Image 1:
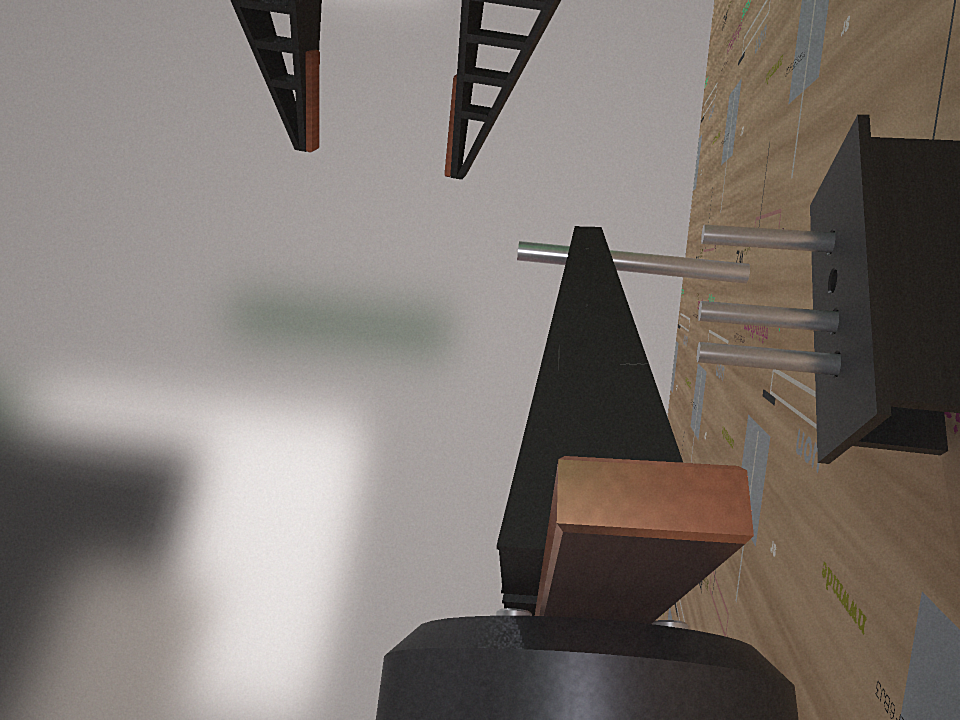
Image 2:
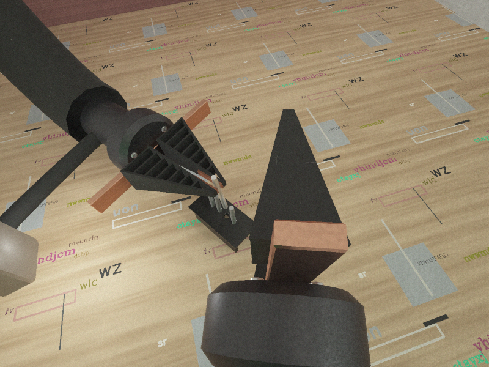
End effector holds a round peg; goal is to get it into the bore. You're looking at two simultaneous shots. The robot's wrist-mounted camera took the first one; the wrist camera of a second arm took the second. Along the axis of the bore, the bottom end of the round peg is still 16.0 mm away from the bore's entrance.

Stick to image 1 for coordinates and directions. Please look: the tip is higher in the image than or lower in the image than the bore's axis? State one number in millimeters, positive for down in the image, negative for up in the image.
-0.2

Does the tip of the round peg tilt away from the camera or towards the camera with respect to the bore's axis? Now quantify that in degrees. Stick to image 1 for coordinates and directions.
Away, 5 degrees

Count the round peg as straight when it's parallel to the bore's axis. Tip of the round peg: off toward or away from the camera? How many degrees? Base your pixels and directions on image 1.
Away, 5°

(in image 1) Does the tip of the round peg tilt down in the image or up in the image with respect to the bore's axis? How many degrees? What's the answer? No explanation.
Down, 2 degrees

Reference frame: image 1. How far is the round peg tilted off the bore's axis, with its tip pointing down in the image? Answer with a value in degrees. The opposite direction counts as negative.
2

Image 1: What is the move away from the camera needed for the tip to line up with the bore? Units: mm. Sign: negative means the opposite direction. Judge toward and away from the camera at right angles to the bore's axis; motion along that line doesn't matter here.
-0.7

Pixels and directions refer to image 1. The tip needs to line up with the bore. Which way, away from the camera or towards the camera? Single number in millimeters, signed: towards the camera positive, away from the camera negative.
0.7
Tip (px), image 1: (746, 273)
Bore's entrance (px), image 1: (832, 281)
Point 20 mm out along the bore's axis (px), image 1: (726, 273)
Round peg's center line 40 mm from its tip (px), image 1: (548, 253)
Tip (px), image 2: (225, 206)
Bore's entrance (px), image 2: (226, 215)
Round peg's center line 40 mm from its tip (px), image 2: (215, 181)
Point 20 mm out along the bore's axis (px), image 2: (224, 204)
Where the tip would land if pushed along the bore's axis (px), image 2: (227, 215)
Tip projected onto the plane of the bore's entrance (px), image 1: (831, 279)

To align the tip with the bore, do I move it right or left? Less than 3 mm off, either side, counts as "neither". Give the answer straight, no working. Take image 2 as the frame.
neither
